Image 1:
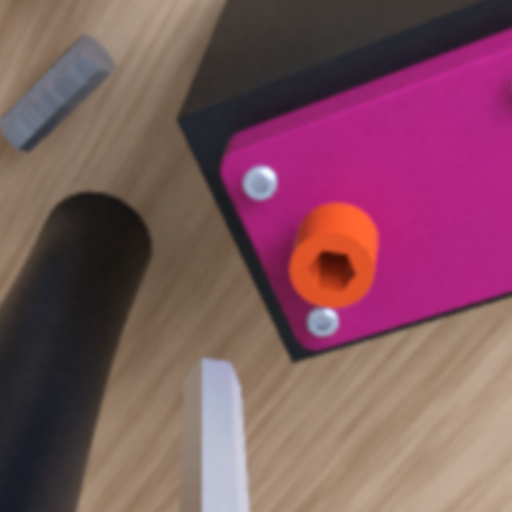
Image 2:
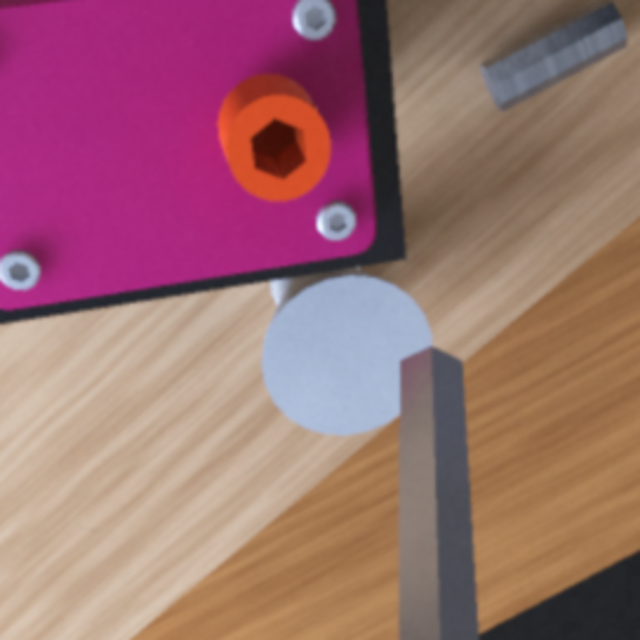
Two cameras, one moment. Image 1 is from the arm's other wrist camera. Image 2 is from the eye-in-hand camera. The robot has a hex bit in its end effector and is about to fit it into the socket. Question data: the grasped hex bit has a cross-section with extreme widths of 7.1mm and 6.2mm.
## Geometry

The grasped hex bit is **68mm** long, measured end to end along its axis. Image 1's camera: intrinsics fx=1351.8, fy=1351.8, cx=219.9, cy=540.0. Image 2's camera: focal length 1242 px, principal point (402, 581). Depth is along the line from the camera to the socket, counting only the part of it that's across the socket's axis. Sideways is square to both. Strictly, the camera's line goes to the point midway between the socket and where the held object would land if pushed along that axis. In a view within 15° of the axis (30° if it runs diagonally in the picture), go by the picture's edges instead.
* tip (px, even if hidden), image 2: (430, 373)
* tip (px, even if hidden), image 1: (211, 382)
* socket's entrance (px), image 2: (279, 149)
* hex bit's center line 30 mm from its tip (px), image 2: (436, 587)
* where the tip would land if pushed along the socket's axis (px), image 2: (353, 225)
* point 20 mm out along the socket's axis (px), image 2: (305, 207)
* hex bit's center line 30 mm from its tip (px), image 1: (213, 491)
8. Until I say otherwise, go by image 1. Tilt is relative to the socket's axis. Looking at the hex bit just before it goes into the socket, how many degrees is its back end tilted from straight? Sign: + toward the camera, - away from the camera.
+13°
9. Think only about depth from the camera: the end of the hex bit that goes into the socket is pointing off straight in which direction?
Away from the camera
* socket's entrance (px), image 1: (331, 271)
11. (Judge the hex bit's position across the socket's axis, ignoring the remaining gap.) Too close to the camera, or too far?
Too close.
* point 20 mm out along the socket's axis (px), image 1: (319, 343)
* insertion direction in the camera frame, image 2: [-0.22, -0.58, 0.78]
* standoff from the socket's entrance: 41.0 mm
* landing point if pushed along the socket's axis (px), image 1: (254, 226)
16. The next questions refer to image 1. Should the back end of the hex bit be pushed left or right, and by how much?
Left, 7°
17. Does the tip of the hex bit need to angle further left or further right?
Further right
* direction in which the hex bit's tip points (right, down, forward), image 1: [-0.01, -0.48, 0.88]
